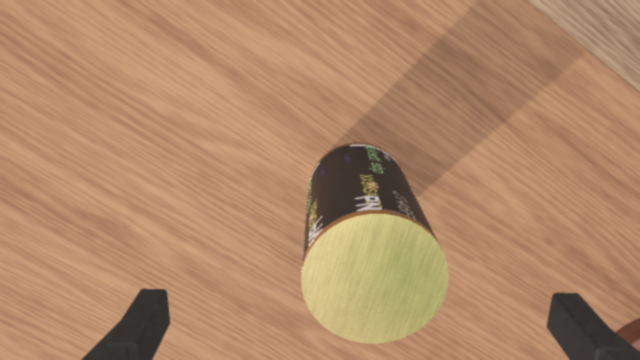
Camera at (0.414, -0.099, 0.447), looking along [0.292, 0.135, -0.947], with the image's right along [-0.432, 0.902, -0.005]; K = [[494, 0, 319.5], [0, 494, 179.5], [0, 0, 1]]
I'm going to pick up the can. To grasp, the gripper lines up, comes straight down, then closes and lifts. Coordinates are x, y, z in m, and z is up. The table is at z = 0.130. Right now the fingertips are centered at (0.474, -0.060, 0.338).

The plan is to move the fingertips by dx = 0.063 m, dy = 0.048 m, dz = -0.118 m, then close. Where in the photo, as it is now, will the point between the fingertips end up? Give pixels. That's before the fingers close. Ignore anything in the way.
(369, 308)

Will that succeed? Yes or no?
No
